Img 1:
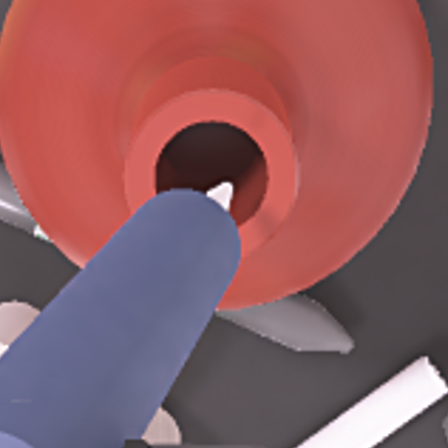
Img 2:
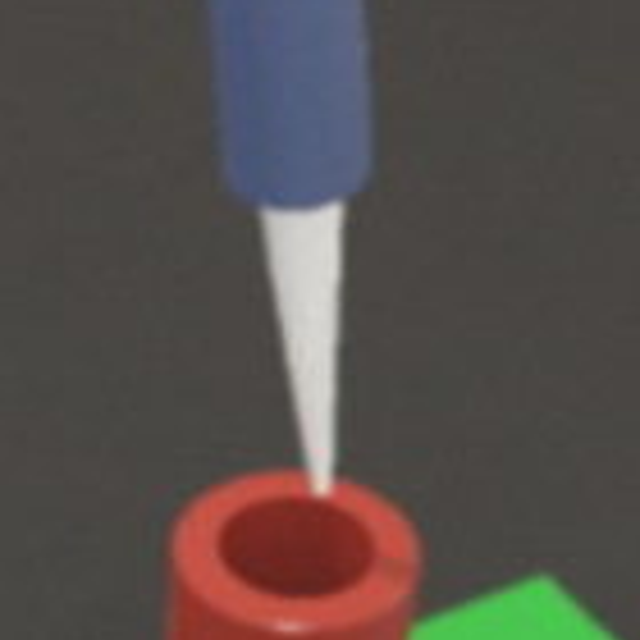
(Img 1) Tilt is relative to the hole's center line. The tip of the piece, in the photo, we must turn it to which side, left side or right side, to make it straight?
left
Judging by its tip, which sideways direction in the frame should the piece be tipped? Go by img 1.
Left
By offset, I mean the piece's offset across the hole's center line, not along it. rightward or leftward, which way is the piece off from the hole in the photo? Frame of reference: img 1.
rightward
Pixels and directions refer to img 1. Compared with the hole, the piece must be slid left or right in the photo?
Left
